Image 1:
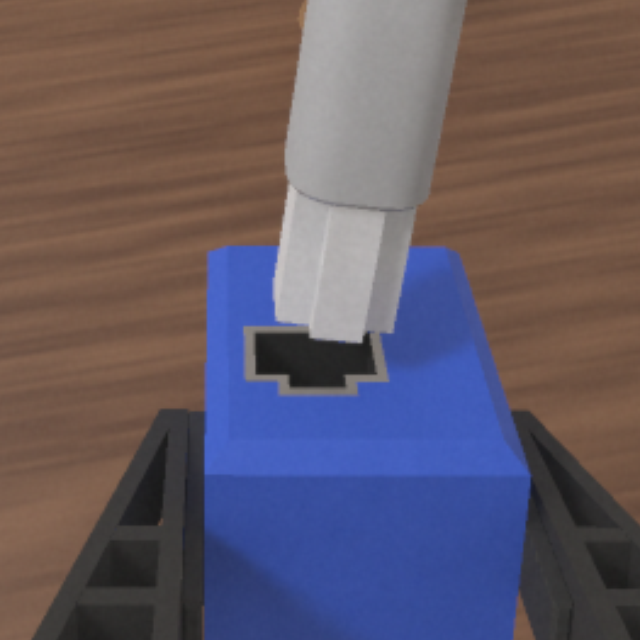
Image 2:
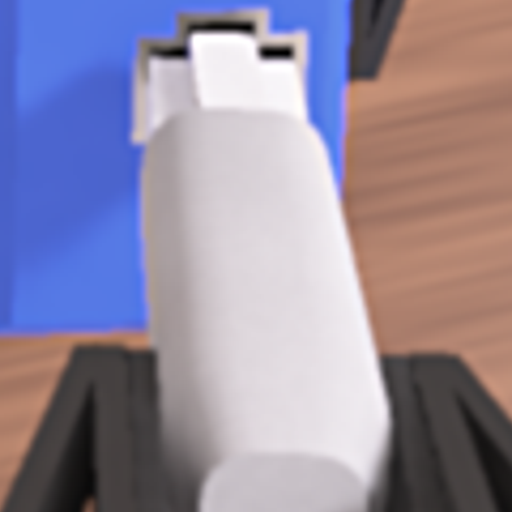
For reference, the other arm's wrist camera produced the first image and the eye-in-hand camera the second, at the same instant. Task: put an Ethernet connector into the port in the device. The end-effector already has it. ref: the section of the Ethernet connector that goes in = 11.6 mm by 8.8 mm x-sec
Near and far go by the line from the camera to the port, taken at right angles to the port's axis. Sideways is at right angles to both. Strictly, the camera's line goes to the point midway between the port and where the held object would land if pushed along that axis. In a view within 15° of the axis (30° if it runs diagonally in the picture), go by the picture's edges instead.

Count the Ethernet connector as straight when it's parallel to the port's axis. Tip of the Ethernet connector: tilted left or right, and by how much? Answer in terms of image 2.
Right by 6.5°
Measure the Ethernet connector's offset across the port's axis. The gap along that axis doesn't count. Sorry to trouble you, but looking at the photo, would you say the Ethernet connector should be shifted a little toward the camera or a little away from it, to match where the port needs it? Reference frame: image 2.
away
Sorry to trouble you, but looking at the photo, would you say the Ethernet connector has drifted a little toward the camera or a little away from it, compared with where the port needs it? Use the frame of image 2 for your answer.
toward
